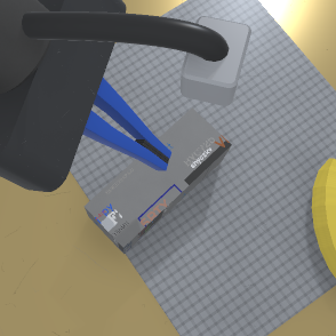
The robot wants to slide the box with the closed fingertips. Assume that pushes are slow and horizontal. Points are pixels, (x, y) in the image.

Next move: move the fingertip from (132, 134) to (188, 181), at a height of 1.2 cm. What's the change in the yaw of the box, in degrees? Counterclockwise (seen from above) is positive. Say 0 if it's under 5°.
-36
